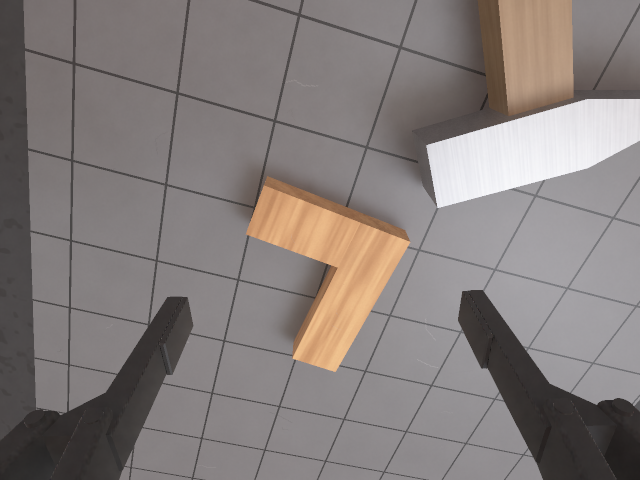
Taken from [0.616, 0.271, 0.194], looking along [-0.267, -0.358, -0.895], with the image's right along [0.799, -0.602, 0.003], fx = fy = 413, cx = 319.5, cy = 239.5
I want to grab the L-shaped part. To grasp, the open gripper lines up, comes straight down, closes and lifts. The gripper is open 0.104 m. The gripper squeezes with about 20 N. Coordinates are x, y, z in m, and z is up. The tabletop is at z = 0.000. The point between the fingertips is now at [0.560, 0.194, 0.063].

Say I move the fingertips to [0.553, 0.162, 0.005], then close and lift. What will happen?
It's held firmly, and lifts cleanly.

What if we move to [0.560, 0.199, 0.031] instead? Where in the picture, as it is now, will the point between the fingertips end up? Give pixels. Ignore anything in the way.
[316, 259]

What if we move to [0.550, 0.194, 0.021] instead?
[307, 267]

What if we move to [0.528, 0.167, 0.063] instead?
[301, 384]

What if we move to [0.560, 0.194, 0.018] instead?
[323, 253]

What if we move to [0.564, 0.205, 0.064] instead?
[314, 286]

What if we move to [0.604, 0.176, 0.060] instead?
[445, 278]

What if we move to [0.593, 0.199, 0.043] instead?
[381, 230]

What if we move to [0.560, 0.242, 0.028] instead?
[254, 183]
